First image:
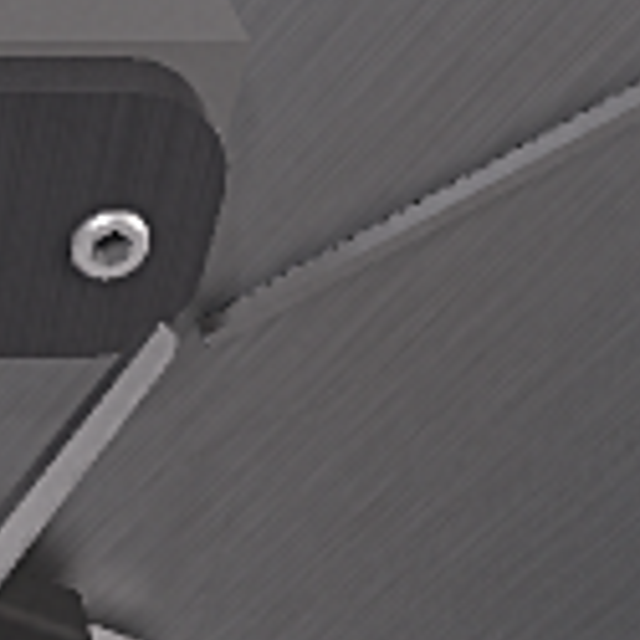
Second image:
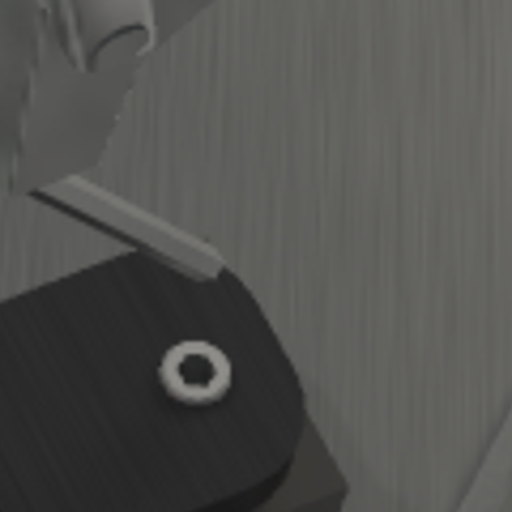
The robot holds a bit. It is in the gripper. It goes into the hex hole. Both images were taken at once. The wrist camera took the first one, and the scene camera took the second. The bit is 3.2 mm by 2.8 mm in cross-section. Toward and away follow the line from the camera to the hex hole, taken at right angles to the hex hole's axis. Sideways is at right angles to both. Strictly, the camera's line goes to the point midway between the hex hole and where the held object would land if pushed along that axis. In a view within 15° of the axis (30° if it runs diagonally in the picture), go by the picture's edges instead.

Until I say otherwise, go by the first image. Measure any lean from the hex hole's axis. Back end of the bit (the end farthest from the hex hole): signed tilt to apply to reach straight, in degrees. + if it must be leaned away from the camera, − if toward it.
17°
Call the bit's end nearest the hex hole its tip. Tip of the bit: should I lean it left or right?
Left.
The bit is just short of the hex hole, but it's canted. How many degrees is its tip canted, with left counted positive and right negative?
-29°
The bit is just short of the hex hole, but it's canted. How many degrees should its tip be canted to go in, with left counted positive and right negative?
+29°
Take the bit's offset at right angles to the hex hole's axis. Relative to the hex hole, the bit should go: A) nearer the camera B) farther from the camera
B
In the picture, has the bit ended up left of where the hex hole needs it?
No
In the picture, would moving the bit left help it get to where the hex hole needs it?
Yes
